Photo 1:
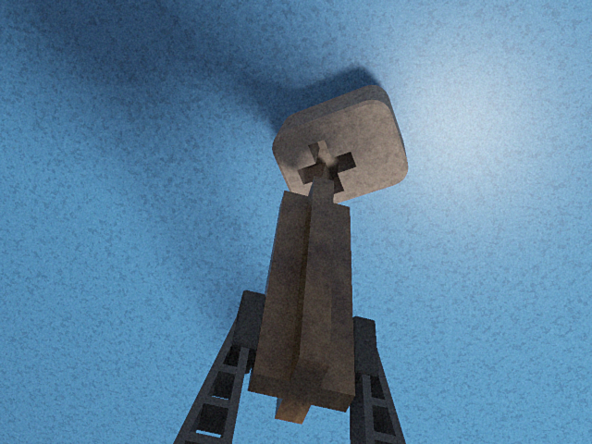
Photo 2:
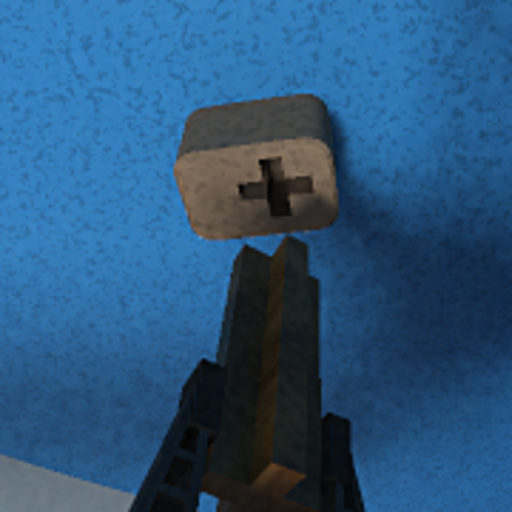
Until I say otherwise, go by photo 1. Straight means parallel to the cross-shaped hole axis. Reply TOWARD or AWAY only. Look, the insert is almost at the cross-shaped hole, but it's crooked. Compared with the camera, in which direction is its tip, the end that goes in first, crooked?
TOWARD
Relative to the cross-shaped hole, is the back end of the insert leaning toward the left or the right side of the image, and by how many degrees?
Toward the right side, 5.0 degrees
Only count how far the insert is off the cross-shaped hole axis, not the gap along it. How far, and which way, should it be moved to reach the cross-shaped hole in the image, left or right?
1.2 mm right
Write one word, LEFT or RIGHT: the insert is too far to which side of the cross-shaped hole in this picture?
LEFT
